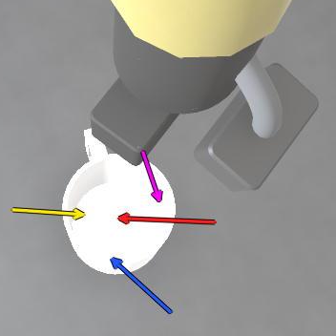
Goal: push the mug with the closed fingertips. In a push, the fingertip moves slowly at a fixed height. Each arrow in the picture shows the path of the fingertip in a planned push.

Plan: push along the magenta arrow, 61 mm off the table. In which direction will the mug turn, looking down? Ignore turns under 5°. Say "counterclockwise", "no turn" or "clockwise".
clockwise

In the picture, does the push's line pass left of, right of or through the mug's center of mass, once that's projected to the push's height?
Right of it

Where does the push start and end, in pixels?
From [142, 152] to [159, 199]
